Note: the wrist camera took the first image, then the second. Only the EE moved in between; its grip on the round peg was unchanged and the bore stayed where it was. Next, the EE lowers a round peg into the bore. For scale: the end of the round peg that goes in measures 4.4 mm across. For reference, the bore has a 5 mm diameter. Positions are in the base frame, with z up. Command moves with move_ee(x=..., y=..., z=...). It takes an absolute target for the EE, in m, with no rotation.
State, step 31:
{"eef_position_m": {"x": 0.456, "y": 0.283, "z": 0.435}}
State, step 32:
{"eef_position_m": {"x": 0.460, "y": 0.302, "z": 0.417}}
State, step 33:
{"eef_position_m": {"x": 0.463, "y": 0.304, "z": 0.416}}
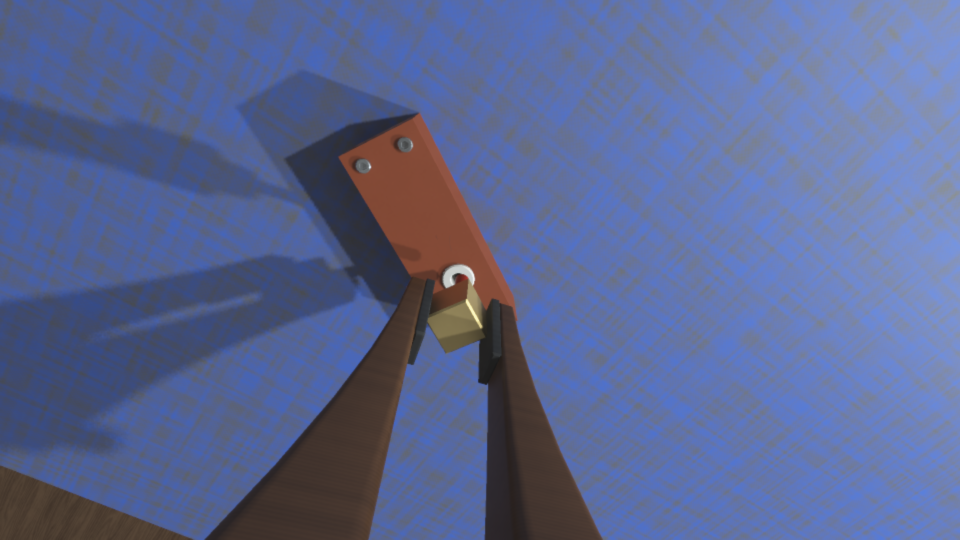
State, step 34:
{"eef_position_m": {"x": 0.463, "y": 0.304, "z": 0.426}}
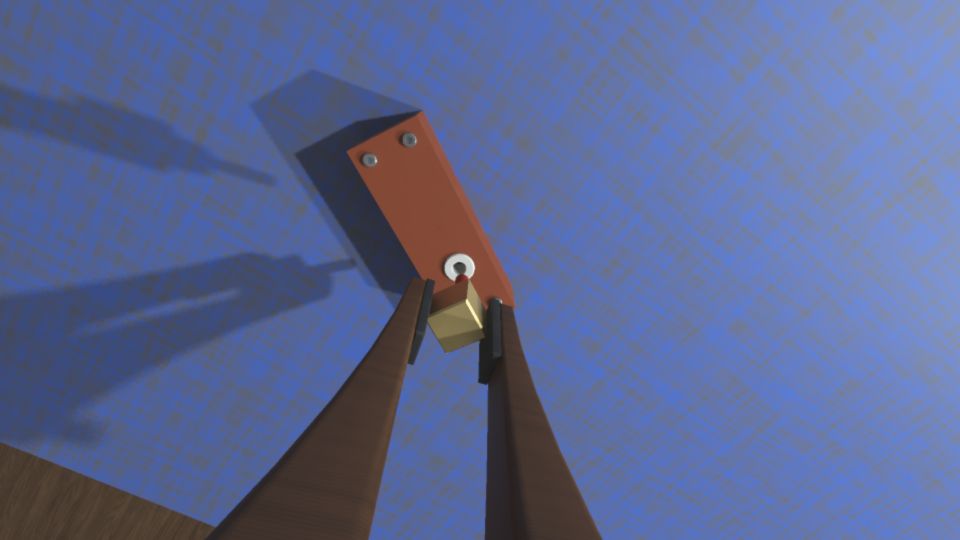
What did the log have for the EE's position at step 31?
{"x": 0.456, "y": 0.283, "z": 0.435}
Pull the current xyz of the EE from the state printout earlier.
{"x": 0.463, "y": 0.304, "z": 0.426}
